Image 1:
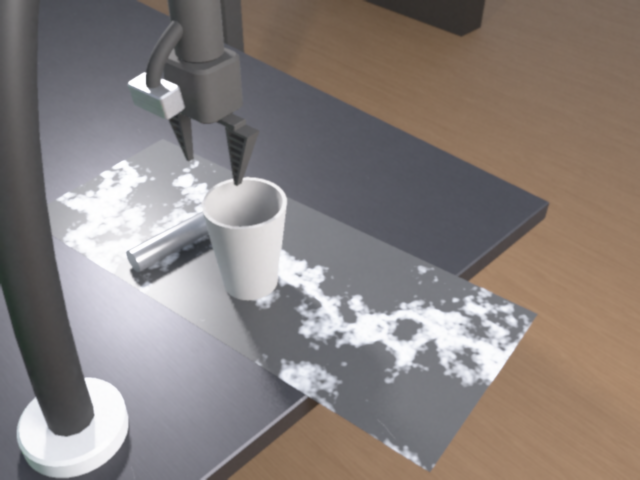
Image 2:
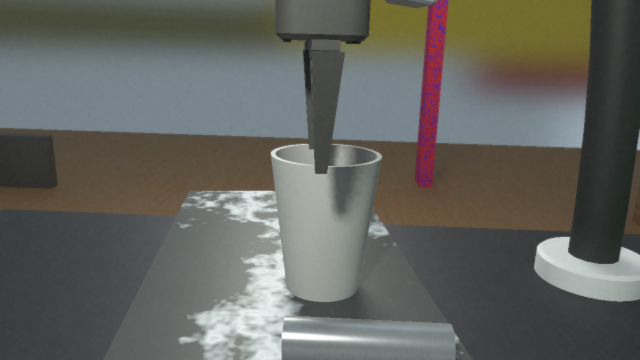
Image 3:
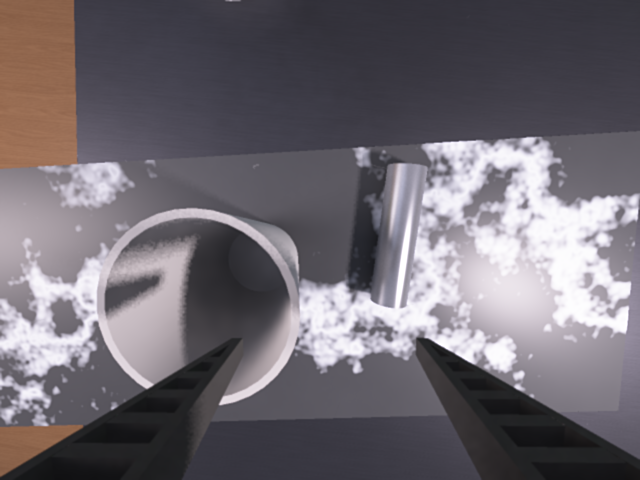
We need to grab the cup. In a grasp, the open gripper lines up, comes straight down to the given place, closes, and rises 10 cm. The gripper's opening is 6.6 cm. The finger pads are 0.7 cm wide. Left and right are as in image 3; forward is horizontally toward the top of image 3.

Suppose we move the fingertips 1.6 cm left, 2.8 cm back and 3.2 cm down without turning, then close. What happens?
A finger hits the cup on the way in.

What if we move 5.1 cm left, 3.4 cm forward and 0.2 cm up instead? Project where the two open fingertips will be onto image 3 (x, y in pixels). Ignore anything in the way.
[100, 259] and [280, 257]

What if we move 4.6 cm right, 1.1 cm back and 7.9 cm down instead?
[347, 301] and [445, 300]
